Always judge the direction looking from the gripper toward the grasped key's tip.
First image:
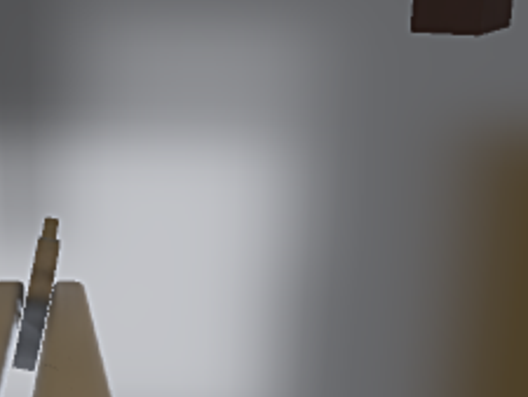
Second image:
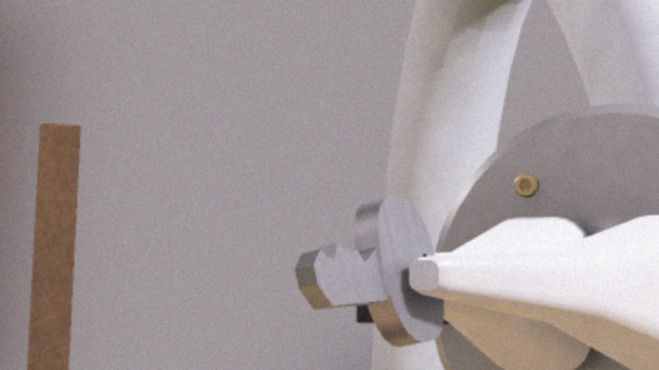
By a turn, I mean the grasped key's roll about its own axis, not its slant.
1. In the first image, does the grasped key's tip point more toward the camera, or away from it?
Away

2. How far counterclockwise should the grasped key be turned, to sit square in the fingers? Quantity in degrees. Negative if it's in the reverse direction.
12
